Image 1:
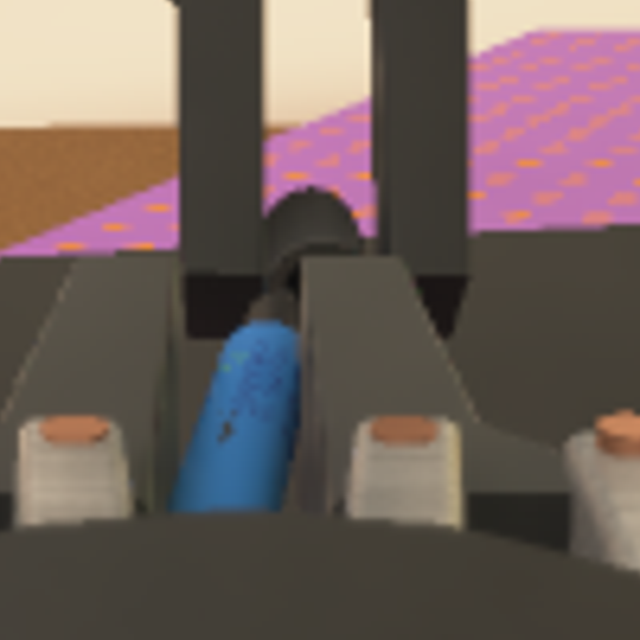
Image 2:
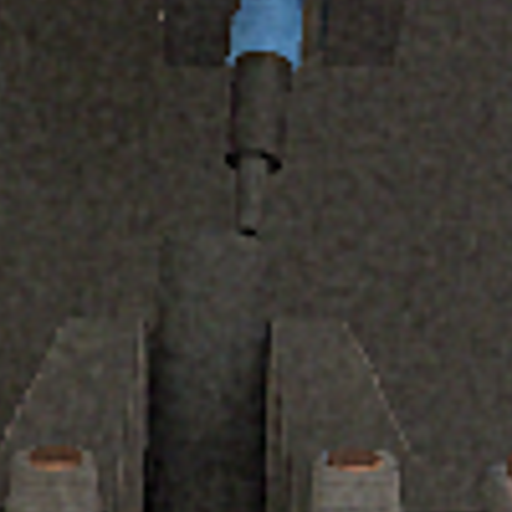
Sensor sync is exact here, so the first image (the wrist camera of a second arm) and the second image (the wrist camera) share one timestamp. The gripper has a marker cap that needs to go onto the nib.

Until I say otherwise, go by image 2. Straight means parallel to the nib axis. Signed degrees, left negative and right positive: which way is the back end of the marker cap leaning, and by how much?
+5°
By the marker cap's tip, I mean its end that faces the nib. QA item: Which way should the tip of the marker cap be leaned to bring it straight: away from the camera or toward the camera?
The tip should be leaned 5° away from the camera.
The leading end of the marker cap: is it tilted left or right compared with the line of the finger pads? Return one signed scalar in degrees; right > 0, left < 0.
0
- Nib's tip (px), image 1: (284, 300)
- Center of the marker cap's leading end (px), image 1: (322, 296)
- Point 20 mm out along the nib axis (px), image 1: (297, 255)
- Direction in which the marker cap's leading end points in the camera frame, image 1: [-0.01, 0.18, -0.98]
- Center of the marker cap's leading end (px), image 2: (212, 247)
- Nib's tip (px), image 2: (247, 231)
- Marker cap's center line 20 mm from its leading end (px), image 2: (211, 411)
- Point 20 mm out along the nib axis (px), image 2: (232, 389)
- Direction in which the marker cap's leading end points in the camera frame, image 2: [0.01, -0.98, 0.21]
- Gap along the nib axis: 2.4 mm
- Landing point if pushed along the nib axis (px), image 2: (214, 228)
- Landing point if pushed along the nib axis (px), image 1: (321, 302)
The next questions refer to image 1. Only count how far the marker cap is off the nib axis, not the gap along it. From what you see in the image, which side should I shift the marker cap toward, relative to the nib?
The left
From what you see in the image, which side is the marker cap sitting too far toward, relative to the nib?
The right
